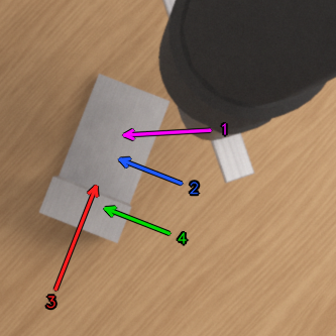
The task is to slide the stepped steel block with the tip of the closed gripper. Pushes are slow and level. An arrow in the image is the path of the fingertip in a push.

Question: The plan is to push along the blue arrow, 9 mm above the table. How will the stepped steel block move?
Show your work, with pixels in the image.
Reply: The push goes from [181, 183] to [120, 159].
In the image, it goes mostly left.
The center of mass is at [98, 179].
The push's line passes above the center of mass.
Pushing left, above the center of mass, turns it counterclockwise.
Answer: It slides, and turns counterclockwise by about 25° (seen from above).
